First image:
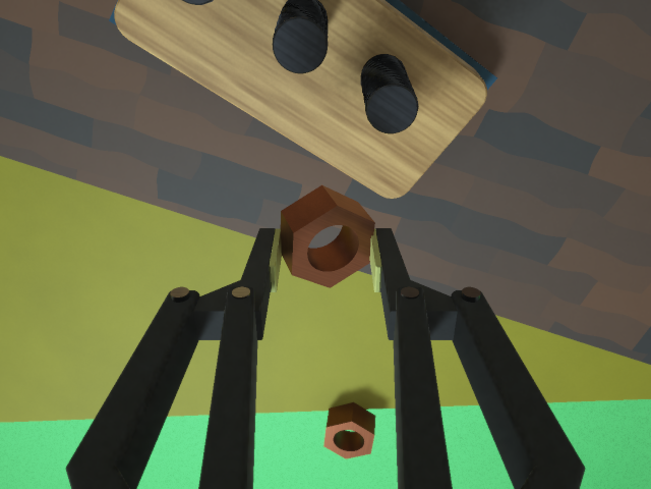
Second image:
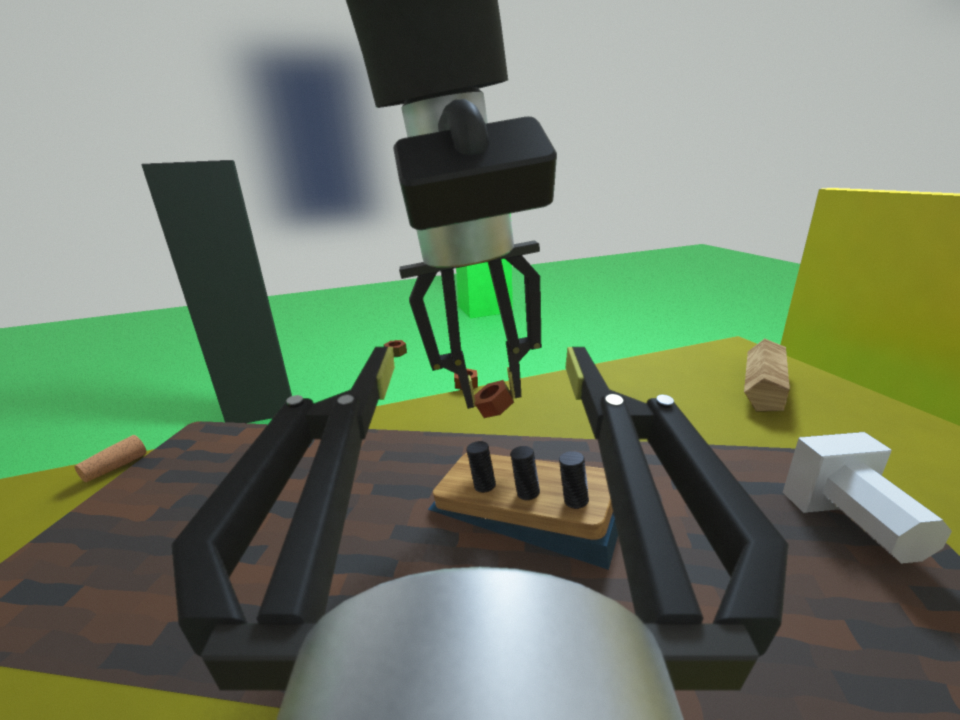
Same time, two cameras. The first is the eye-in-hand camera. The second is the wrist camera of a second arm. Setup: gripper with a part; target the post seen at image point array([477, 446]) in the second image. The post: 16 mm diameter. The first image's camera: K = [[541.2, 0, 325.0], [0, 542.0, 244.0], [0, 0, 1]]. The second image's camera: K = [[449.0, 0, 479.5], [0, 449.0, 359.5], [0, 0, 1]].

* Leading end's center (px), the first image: (318,226)
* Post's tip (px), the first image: (392,110)
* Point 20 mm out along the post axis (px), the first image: (400,137)
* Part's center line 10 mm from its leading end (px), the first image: (329,242)
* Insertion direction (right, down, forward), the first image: [0.00, -0.57, 0.82]
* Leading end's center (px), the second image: (498,405)
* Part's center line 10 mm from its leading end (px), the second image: (491,395)
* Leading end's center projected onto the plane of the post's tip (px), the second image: (500,416)
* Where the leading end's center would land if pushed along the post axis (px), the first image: (319,210)

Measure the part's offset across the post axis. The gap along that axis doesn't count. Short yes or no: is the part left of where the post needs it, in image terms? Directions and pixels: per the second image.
No

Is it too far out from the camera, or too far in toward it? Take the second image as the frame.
Too far out from the camera, 36 mm.

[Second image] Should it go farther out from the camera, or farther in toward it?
Farther in toward the camera, 36 mm.

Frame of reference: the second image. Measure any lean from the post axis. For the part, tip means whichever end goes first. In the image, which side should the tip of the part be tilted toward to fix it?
Left

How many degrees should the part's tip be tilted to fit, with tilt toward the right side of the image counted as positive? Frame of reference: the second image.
-20°
